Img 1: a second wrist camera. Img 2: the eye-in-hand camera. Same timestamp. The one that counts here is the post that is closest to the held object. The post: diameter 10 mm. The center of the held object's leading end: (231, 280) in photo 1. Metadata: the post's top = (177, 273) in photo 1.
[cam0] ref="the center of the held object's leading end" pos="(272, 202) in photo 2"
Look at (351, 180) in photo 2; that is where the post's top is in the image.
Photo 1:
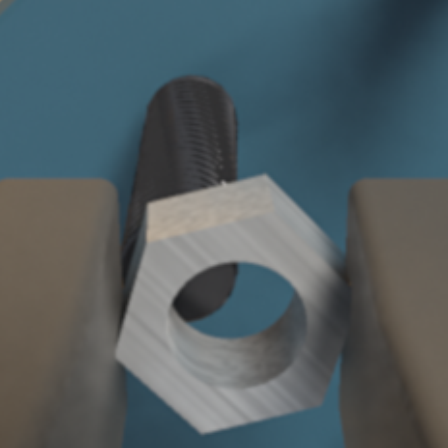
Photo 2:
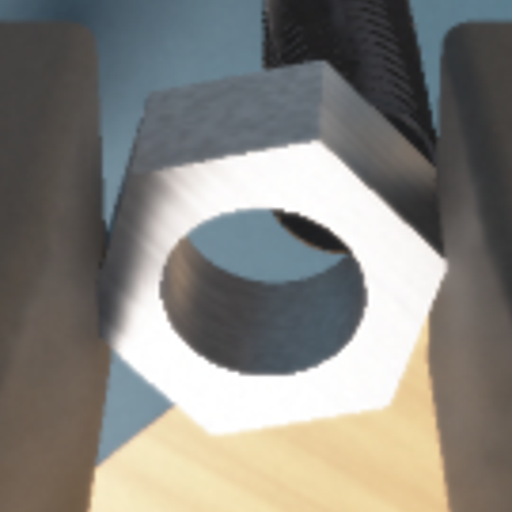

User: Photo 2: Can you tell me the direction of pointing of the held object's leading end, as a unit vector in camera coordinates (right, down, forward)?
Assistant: [0.05, -0.51, 0.86]
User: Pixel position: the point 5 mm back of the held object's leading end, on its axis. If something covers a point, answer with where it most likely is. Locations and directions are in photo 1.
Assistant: (234, 306)
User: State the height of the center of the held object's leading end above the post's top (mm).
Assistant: 1.9
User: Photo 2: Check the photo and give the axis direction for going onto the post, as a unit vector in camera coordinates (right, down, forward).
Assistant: [0.00, -0.45, 0.89]
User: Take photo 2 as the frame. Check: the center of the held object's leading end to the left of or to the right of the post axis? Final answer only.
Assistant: Left
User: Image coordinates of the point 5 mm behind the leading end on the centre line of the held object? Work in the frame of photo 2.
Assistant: (267, 255)
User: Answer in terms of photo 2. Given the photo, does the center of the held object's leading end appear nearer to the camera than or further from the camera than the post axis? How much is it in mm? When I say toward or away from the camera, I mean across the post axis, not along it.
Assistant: 0.1 mm further
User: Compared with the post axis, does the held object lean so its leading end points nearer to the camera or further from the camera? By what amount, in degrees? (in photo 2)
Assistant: 4 deg nearer
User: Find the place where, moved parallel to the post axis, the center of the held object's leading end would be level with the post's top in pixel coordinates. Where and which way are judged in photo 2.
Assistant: (272, 186)
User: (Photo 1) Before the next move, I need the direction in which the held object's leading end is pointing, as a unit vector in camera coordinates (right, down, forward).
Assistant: [-0.05, -0.39, 0.92]
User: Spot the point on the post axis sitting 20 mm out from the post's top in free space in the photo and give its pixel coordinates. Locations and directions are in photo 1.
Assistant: (164, 410)
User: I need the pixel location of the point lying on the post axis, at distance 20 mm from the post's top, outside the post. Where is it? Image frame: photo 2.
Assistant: (370, 390)
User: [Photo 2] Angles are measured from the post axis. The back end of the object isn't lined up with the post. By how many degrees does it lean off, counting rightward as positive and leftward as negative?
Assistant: -3°
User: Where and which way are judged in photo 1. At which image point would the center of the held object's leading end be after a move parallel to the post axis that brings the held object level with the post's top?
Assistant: (231, 269)
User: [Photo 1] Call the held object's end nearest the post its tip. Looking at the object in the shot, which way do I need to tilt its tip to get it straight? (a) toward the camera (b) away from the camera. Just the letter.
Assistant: a
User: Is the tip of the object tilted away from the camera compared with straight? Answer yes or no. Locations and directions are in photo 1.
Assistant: yes
